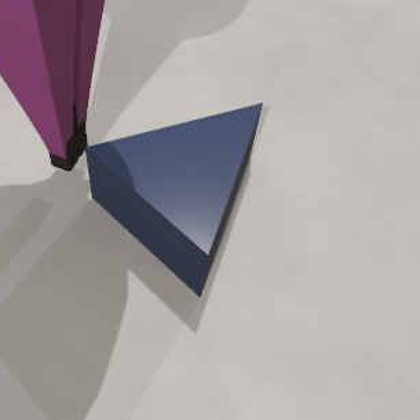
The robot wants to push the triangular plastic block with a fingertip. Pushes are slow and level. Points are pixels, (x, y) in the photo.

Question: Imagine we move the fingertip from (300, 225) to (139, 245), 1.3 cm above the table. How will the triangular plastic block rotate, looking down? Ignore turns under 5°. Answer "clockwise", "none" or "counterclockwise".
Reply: clockwise
